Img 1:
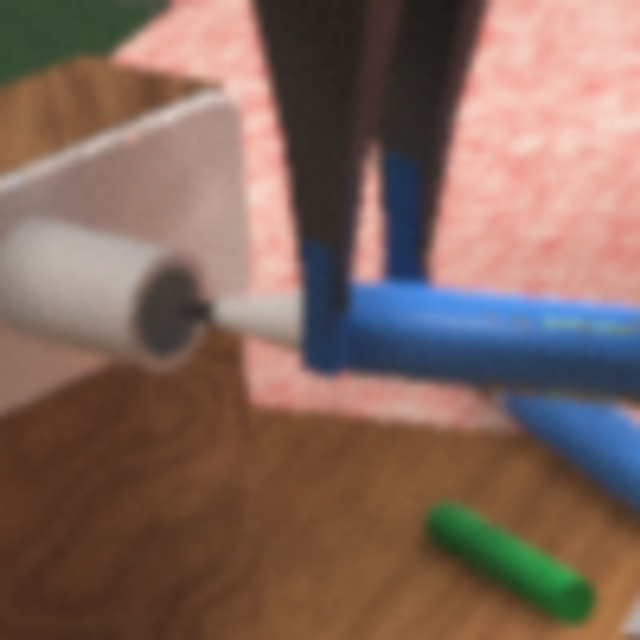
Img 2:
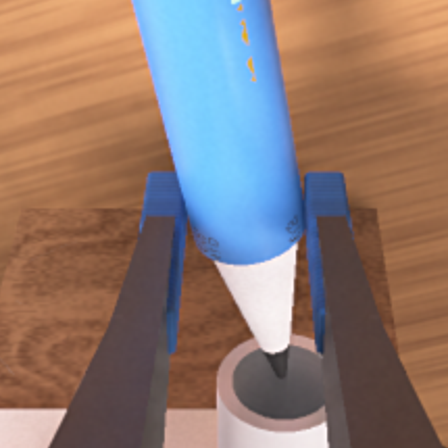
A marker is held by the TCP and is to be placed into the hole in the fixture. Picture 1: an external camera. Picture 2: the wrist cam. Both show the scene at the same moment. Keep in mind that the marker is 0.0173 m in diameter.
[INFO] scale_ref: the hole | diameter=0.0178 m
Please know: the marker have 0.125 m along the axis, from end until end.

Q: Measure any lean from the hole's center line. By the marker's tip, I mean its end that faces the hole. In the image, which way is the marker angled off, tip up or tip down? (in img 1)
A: Tip down

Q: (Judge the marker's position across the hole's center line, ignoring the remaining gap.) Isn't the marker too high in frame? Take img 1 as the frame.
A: Yes

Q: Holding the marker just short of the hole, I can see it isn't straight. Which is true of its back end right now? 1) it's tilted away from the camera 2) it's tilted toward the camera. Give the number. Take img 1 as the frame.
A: 1

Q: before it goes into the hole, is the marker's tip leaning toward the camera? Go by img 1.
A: yes
